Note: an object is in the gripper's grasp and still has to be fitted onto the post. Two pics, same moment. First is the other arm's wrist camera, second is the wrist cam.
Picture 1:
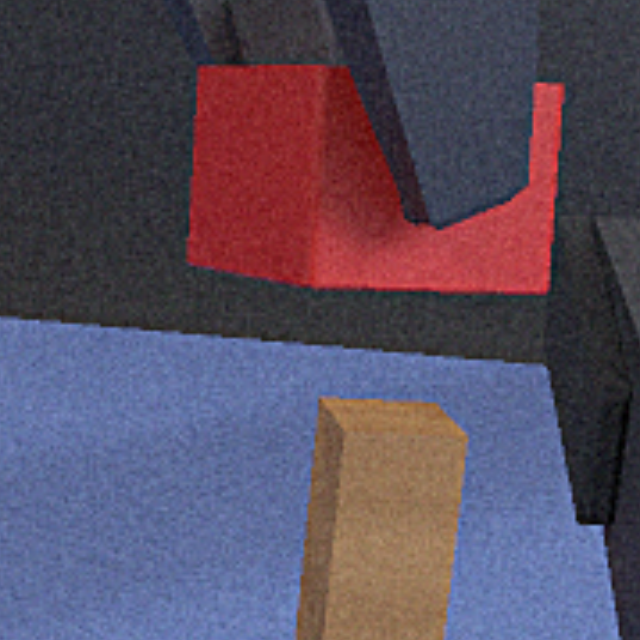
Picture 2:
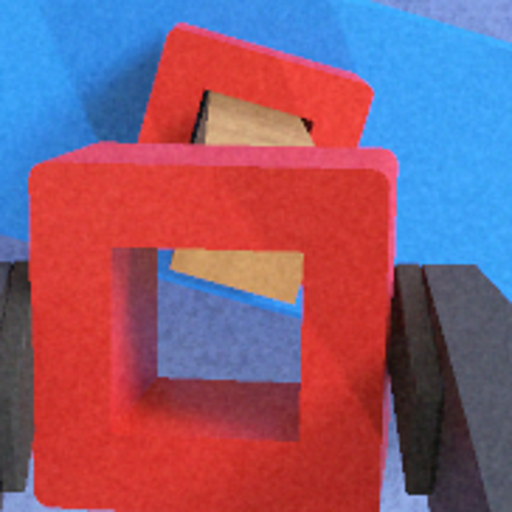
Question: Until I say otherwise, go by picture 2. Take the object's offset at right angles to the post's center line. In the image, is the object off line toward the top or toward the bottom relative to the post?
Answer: Toward the bottom
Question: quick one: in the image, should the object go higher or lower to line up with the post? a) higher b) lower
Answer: a
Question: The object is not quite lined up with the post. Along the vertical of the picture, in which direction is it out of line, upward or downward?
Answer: Downward
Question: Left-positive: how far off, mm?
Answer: 1.1 mm
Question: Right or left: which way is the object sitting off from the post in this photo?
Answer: left
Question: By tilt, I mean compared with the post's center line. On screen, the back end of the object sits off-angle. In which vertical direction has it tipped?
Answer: Up
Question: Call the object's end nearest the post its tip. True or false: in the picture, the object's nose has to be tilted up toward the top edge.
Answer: True
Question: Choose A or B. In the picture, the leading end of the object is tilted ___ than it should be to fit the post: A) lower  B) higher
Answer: A
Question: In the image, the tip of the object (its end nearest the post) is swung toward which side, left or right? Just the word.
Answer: right
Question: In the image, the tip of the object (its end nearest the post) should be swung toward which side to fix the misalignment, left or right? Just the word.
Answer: left
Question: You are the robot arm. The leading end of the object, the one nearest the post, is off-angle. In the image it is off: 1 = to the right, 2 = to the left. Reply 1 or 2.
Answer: 1
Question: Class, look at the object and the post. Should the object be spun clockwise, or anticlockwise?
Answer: clockwise
